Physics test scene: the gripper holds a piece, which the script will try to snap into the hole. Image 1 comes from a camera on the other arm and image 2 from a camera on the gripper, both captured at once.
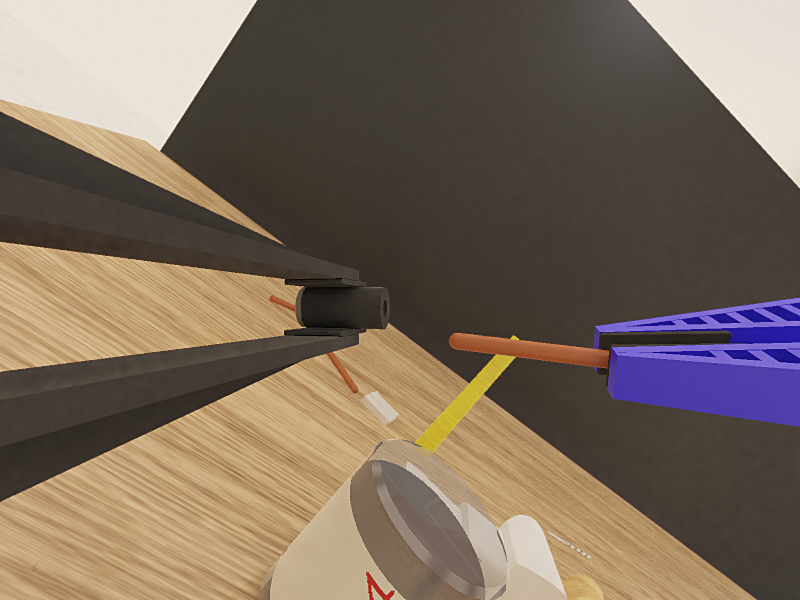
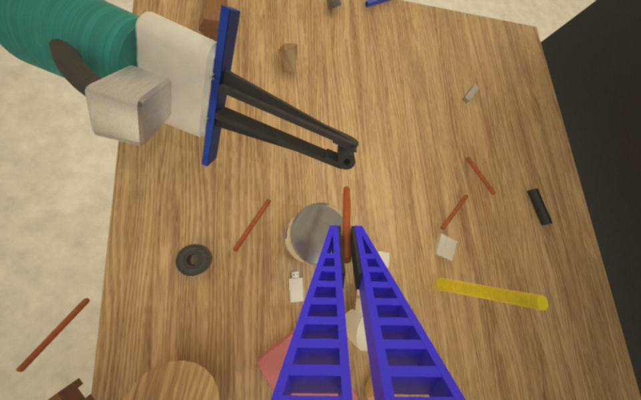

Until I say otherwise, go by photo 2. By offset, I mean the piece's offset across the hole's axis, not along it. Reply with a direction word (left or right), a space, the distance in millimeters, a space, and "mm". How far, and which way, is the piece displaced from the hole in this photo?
left 2 mm
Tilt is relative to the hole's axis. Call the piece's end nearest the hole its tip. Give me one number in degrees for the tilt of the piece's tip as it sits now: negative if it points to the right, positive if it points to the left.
-4°
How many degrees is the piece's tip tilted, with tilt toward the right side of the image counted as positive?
4°
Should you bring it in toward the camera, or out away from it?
In toward the camera
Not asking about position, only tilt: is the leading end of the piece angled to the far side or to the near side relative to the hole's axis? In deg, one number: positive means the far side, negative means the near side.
-4
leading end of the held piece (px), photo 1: (449, 340)
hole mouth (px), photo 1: (385, 308)
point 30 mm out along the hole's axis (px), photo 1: (479, 309)
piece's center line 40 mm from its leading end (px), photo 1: (581, 356)
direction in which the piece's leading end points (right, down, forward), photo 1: [-0.97, -0.10, 0.21]
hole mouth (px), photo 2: (346, 162)
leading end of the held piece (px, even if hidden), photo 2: (346, 187)
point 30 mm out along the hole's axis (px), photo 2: (349, 182)
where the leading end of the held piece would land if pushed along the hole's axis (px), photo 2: (345, 173)
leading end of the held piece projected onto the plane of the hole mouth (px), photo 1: (387, 338)
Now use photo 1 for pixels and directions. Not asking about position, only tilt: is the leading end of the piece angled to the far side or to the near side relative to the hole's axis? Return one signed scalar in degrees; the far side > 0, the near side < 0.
1
